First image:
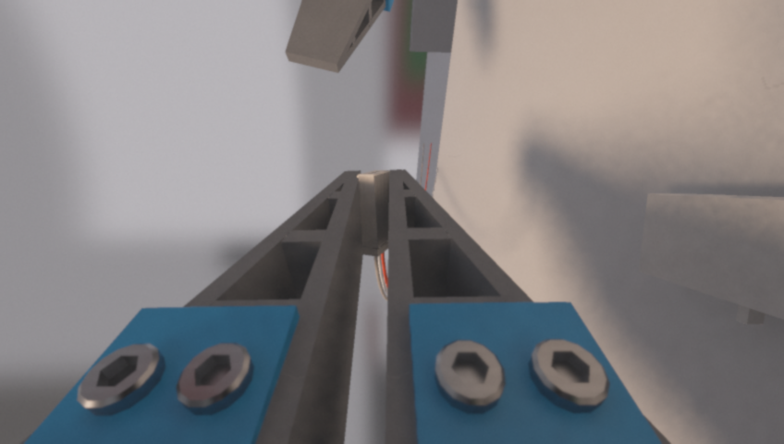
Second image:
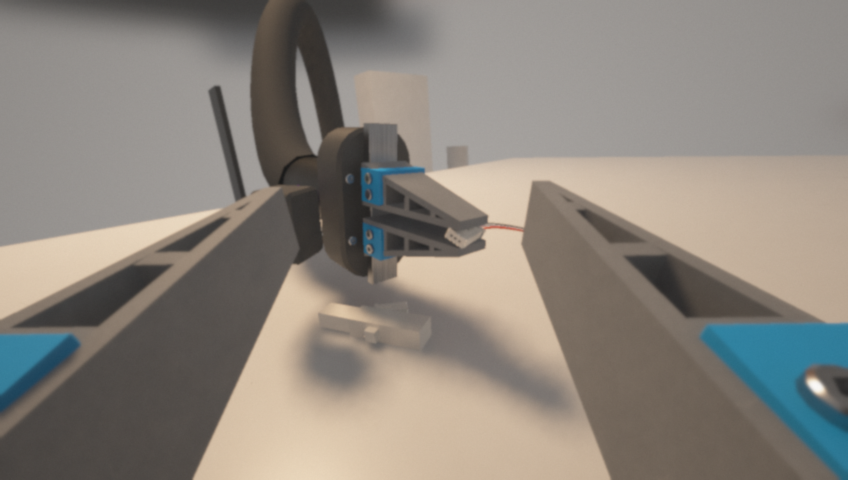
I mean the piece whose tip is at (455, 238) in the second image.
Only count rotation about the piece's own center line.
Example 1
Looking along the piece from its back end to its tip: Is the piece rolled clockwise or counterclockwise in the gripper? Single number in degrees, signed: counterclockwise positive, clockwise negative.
25

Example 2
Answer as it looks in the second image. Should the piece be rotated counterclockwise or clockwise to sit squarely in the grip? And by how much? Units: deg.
Counterclockwise, 25°

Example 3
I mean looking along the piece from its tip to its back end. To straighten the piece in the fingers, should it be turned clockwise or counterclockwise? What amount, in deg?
Counterclockwise, 25°

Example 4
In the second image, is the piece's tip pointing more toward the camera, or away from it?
Toward
